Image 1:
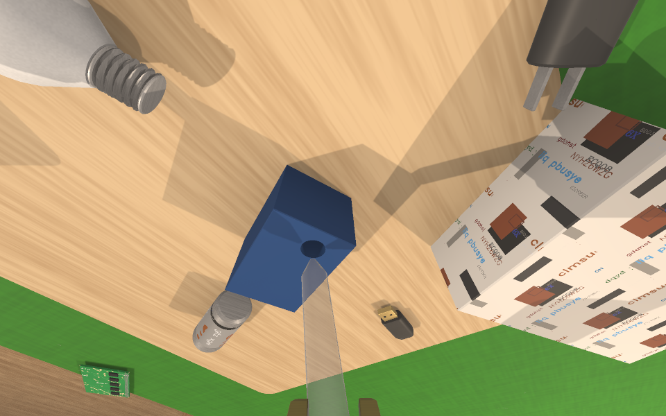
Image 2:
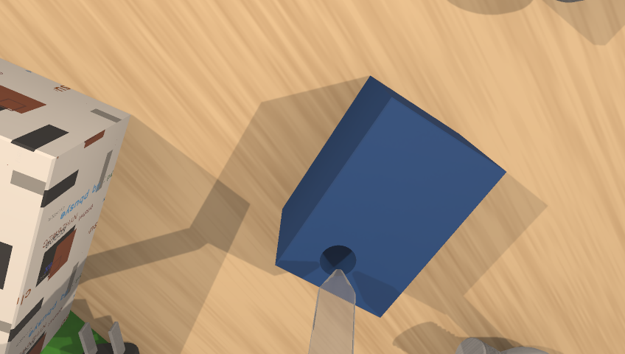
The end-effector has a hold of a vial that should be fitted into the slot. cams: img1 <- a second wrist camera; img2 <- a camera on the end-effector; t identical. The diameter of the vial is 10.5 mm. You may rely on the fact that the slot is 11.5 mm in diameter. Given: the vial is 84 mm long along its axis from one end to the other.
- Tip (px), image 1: (312, 260)
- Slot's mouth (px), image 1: (313, 249)
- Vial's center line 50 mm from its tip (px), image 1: (325, 386)
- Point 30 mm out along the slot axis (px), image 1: (308, 308)
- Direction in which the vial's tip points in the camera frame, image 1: [-0.14, -0.52, 0.84]
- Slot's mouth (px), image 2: (337, 260)
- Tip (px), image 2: (338, 272)
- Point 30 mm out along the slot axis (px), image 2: (346, 332)
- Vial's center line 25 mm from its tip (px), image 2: (332, 341)
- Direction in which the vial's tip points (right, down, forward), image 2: [0.12, -0.45, 0.89]
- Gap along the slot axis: 0.0064 m
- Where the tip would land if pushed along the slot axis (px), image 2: (337, 260)
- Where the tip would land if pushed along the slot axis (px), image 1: (313, 249)
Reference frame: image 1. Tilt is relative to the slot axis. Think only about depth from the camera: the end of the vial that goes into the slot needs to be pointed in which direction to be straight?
Toward the camera
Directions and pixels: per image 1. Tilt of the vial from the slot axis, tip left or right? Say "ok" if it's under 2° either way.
Left
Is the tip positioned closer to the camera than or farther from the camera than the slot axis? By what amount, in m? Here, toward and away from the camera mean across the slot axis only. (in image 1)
Farther, 0.0003 m
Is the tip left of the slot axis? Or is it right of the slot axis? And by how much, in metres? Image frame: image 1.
Right, 0.0003 m
